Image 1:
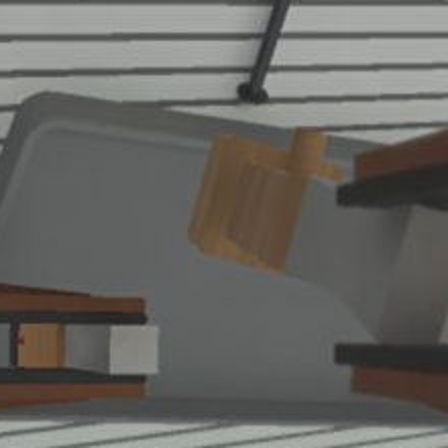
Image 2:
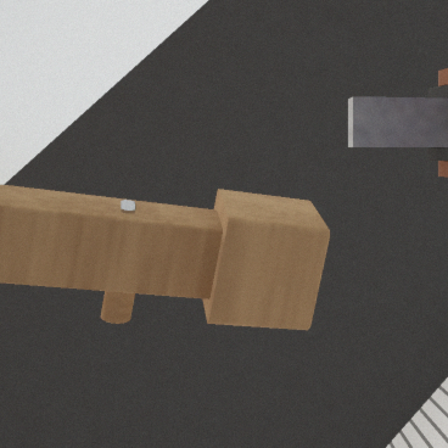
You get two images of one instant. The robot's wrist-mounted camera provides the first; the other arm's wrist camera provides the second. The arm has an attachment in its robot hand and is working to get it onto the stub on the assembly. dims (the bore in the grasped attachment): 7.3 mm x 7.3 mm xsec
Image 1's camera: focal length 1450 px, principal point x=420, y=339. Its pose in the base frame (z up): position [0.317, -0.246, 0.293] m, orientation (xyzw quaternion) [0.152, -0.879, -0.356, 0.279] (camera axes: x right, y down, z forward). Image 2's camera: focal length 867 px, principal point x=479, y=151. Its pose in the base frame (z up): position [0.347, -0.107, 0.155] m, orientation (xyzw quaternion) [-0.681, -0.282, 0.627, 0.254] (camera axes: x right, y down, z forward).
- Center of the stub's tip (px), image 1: x=134, y=349
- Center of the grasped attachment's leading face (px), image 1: x=254, y=201
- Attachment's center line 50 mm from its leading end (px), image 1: x=327, y=235
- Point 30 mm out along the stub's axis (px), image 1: x=196, y=355
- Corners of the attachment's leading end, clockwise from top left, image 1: x=214, y=130, x=322, y=162, x=292, y=270, x=184, y=240
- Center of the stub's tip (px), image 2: x=350, y=122
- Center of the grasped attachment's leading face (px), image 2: x=310, y=263
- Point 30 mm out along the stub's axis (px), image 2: x=115, y=120
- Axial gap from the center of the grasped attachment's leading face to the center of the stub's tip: 4.4 mm
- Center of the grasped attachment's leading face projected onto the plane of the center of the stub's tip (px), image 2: x=339, y=262
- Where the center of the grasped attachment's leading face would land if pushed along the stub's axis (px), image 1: x=244, y=203

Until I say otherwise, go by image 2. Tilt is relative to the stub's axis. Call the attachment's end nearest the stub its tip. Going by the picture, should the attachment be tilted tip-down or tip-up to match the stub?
tip-up

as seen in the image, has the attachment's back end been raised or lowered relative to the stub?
it's been raised.

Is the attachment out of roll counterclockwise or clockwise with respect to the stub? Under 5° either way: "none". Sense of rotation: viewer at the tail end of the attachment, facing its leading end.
Clockwise

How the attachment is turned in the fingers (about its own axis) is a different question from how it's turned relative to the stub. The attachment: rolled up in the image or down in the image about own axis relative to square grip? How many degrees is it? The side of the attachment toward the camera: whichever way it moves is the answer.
Down, 14°

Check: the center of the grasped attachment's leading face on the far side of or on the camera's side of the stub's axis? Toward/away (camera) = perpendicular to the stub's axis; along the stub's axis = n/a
Far side

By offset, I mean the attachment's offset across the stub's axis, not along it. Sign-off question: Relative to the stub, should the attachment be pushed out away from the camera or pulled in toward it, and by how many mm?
In toward the camera, 16.7 mm

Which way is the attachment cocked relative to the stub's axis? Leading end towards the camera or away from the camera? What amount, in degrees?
Away, 10°

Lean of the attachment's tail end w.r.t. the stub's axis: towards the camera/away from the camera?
Towards

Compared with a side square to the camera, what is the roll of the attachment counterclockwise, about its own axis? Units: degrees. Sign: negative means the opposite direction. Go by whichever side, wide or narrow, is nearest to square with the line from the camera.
-19

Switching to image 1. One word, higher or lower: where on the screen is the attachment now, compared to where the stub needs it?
higher

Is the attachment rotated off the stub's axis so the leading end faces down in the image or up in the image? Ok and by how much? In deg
Up, 8°

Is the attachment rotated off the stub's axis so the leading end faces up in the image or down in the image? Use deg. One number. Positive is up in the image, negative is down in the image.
8
